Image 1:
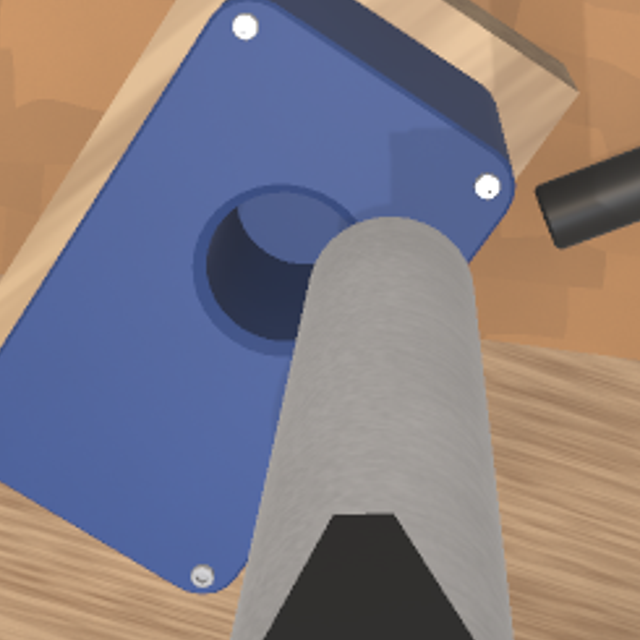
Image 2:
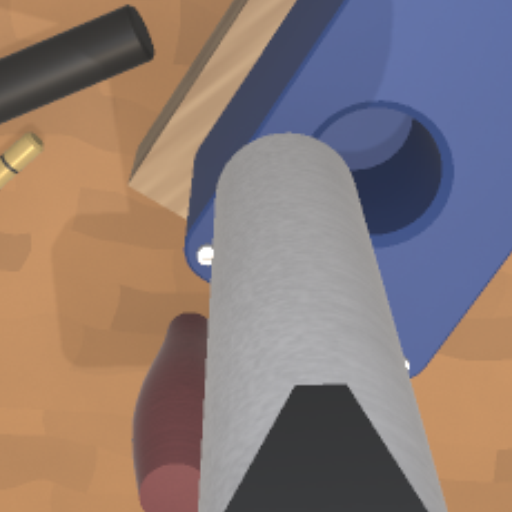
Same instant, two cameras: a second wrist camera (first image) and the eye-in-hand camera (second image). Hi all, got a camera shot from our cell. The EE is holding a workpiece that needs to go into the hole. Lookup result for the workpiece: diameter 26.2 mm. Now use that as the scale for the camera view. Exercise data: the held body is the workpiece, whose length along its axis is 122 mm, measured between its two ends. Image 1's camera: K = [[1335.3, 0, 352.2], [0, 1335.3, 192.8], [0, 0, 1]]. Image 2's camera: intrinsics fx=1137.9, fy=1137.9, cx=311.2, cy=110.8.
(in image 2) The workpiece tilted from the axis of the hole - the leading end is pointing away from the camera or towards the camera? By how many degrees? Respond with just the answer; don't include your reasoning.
0 deg

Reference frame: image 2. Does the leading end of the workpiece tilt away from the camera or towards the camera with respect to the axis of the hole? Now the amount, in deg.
0 deg

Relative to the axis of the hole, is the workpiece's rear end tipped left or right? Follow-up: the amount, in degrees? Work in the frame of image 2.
0 deg
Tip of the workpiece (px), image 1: [391, 295]
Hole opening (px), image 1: [283, 272]
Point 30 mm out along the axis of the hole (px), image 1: [263, 343]
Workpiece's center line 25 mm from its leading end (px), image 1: [387, 359]
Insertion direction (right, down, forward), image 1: [0.05, -0.29, 0.96]
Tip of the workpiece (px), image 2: [286, 200]
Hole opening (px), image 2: [376, 175]
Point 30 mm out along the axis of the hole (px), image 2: [396, 235]
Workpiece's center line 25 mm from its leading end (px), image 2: [292, 254]
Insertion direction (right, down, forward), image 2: [-0.06, -0.28, 0.96]
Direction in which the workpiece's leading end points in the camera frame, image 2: [-0.06, -0.28, 0.96]
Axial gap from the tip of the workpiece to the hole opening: 11.0 mm
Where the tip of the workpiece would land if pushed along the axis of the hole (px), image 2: [283, 179]
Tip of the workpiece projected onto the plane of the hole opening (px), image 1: [392, 271]

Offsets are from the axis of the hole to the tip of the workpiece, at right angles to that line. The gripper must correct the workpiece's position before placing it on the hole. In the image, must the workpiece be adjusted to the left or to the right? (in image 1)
To the left

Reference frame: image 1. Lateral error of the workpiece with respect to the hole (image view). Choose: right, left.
Right
